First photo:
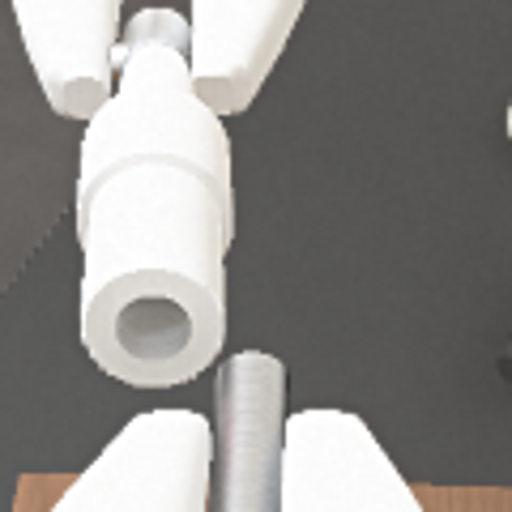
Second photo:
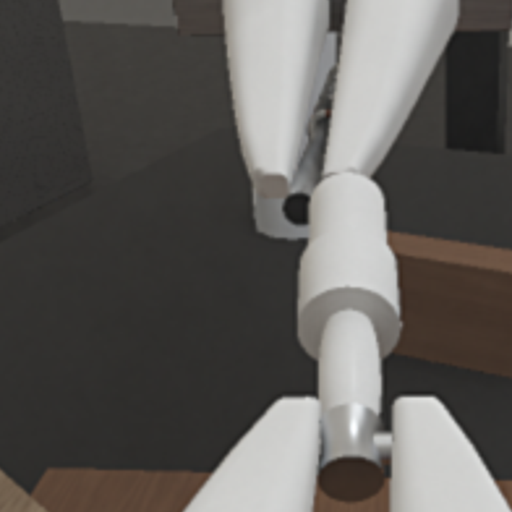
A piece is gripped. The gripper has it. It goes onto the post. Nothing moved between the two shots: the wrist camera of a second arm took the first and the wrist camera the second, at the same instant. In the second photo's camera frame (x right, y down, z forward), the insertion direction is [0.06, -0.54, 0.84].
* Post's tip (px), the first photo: x=253, y=378
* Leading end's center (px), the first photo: x=153, y=328
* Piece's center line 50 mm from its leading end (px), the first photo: x=157, y=106
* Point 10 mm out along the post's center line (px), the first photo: x=257, y=306
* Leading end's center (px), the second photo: x=347, y=205
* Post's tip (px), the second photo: x=300, y=209
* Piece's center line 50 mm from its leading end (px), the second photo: x=349, y=383
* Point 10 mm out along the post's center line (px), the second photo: x=293, y=229
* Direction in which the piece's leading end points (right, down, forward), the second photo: [-0.03, -0.69, 0.73]
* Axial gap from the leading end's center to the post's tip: 4 mm
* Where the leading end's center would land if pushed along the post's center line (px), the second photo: x=349, y=197
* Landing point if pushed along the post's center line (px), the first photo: x=149, y=360
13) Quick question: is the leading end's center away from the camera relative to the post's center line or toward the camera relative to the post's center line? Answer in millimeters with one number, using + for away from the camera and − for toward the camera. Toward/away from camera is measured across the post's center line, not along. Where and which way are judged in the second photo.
-5
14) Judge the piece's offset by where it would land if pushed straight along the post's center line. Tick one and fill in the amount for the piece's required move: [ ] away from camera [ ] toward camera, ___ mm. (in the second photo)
Away from camera, 5 mm
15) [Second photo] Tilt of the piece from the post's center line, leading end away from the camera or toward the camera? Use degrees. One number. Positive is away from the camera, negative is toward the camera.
-9
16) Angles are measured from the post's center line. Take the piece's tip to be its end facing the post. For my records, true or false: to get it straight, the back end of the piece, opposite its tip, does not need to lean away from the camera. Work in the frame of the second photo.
True
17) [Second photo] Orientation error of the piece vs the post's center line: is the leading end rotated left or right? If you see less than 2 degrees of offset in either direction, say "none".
Left
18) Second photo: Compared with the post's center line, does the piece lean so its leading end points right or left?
Left
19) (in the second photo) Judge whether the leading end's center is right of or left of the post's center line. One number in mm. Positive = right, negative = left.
8
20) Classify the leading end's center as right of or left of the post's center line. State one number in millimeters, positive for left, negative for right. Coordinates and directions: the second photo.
-8
